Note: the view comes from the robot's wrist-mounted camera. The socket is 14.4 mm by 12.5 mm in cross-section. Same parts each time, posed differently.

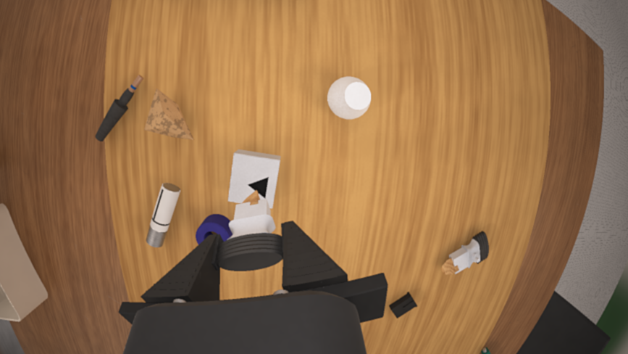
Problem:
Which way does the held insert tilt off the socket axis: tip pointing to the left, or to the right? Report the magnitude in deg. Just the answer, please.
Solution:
9.5° left

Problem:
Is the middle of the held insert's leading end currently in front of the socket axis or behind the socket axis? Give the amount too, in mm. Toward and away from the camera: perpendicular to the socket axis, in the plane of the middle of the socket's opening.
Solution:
0.9 mm behind

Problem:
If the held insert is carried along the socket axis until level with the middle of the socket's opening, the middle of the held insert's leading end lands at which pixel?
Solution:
(257, 187)

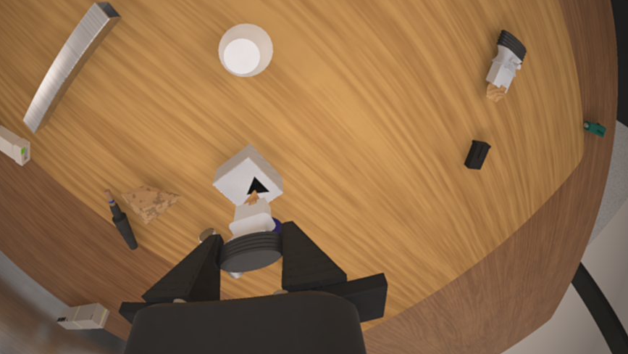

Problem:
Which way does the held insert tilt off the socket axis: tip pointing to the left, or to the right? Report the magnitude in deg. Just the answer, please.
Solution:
0.0°

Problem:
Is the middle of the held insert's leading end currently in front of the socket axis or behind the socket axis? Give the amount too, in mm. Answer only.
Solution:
1.4 mm in front

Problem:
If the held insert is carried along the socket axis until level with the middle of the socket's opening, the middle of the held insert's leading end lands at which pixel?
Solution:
(254, 185)

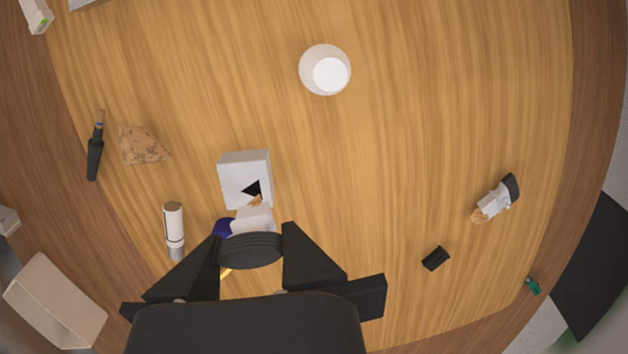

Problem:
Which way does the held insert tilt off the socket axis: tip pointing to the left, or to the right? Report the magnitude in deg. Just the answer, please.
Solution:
2.0° left

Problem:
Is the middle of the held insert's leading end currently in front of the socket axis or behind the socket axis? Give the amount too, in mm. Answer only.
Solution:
1.3 mm behind

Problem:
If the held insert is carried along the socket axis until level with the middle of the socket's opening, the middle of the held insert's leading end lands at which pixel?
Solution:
(258, 193)

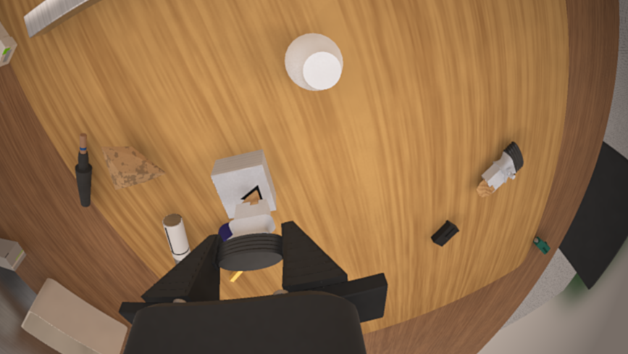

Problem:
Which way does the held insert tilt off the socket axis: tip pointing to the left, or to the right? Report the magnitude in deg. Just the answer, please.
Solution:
0.0°

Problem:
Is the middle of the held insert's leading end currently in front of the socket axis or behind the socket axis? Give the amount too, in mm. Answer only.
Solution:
0.0 mm

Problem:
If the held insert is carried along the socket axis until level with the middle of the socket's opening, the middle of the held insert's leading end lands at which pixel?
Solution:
(254, 196)

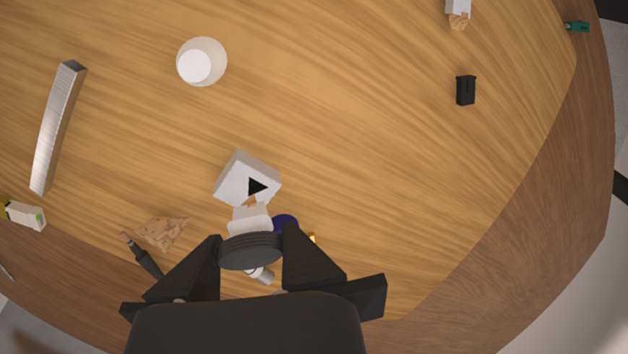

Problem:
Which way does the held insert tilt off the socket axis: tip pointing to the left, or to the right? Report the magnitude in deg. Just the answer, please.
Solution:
2.4° right

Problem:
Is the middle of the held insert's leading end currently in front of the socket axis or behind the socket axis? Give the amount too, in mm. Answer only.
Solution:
1.6 mm behind

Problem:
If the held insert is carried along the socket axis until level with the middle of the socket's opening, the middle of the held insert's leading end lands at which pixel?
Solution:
(250, 189)

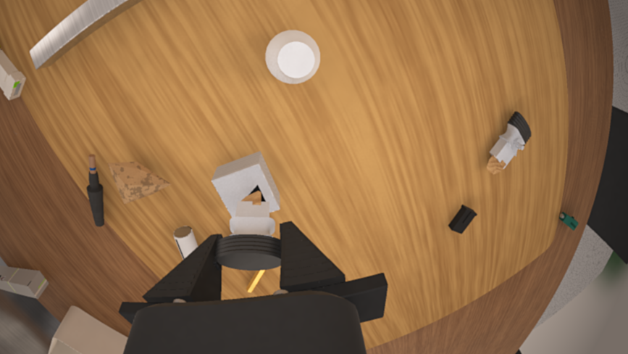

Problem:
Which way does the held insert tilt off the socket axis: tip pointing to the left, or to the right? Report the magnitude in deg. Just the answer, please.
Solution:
1.8° left

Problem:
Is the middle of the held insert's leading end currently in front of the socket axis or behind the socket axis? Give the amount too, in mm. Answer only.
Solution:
1.4 mm in front

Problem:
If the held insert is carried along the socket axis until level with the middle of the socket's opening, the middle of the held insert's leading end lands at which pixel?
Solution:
(254, 194)

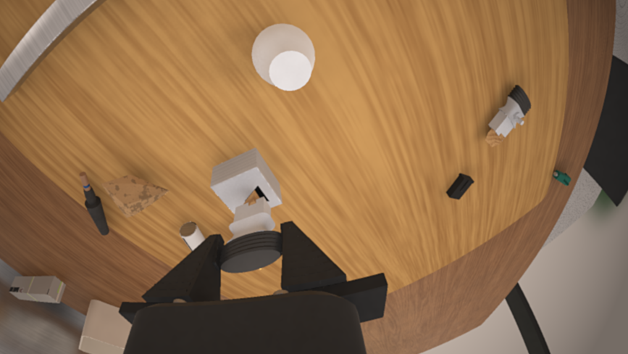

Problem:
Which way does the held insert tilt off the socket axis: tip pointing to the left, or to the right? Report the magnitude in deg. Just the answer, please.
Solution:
3.9° right

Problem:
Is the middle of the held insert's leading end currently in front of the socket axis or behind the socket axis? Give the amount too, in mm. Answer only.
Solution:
0.6 mm in front

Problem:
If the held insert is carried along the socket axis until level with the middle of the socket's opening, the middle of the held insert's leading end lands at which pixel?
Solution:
(254, 195)

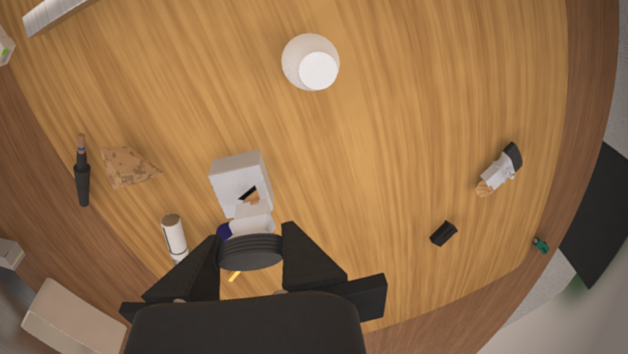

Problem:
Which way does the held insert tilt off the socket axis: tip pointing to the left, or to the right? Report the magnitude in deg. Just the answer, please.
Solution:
0.0°

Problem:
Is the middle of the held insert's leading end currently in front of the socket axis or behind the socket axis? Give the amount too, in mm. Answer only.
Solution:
0.4 mm in front

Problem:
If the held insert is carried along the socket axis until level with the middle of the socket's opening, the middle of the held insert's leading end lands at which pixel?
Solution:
(254, 196)
